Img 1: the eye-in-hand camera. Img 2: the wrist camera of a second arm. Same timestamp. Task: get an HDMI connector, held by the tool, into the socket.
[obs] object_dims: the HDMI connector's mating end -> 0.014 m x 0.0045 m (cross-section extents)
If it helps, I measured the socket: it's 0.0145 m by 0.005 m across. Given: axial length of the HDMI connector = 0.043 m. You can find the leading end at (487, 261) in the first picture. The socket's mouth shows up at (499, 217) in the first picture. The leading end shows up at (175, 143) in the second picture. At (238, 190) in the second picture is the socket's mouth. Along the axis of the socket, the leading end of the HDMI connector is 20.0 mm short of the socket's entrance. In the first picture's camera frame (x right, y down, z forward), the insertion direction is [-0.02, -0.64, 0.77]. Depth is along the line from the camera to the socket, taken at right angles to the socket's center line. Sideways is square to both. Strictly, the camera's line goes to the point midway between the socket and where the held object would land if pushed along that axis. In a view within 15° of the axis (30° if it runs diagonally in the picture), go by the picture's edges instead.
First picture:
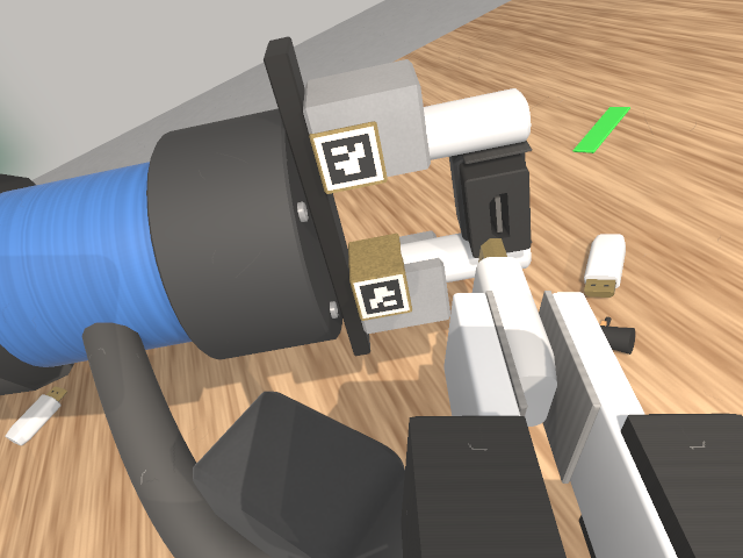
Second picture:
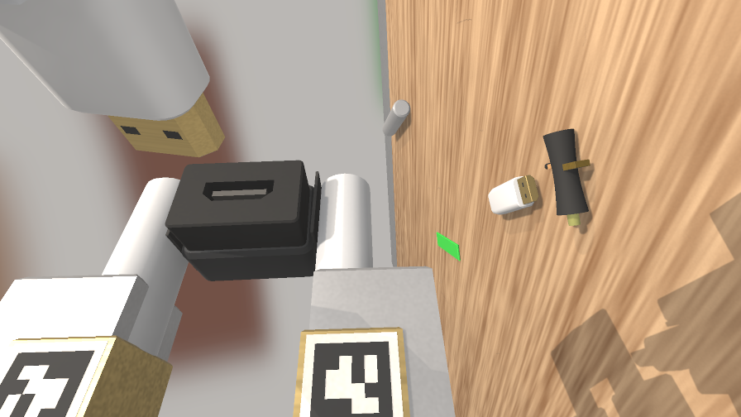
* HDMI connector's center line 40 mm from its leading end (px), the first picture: (525, 390)
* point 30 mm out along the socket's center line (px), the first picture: (525, 288)
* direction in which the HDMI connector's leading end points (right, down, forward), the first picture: [-0.01, -0.62, 0.78]
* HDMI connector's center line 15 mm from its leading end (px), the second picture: (109, 46)
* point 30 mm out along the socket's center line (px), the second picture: (167, 54)
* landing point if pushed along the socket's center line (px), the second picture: (223, 218)
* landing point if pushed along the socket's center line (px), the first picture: (473, 216)

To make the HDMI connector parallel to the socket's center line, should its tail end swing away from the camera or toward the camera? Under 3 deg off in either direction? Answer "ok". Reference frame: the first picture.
ok

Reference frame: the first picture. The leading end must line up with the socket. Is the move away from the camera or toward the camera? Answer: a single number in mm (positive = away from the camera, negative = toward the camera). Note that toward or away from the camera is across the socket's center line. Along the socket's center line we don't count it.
2.9

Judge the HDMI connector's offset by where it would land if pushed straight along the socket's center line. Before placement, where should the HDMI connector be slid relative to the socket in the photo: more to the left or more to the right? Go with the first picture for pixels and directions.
It should be slid more to the right.

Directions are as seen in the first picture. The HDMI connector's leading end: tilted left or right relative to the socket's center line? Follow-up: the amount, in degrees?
0 deg

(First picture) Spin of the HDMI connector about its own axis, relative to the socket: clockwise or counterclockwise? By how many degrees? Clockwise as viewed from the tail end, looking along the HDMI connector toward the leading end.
clockwise, 12 deg

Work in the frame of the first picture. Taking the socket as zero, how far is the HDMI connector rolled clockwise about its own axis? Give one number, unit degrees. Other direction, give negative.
12
